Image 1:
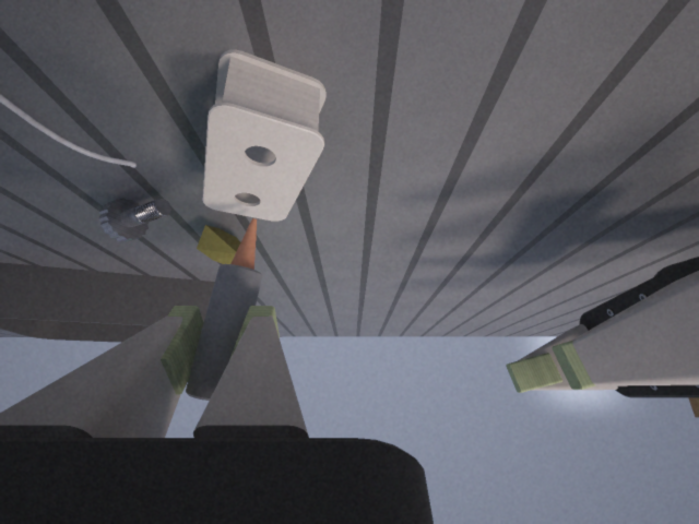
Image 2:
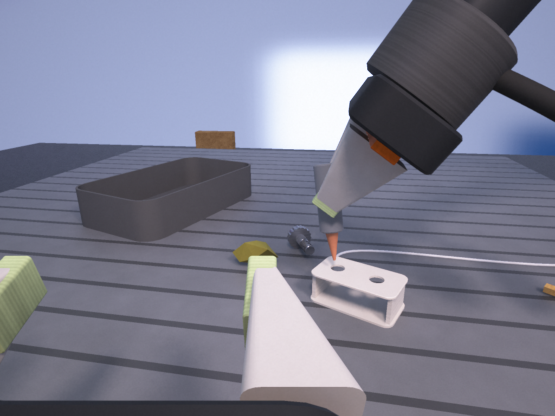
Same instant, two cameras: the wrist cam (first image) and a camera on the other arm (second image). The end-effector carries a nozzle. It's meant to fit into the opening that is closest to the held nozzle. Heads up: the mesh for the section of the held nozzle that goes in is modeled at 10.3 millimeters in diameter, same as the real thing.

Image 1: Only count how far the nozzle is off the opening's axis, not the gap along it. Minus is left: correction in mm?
-4.0 mm
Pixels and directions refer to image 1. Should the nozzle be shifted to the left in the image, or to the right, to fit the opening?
It should be shifted to the left.
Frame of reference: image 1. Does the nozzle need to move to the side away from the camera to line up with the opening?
No
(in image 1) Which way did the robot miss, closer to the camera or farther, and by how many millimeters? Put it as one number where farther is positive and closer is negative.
+1.6 mm
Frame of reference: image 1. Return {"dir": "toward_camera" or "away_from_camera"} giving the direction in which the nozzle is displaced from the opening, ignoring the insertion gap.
{"dir": "away_from_camera"}
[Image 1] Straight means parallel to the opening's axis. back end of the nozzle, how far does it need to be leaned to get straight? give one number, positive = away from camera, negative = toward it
-11°
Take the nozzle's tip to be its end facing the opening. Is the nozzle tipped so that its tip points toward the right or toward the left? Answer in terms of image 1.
Its tip points toward the right.
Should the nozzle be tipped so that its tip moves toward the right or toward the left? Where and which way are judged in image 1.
Its tip should move toward the left.
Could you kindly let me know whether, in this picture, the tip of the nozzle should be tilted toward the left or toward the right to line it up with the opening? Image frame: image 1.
The tip should be tilted toward the left.
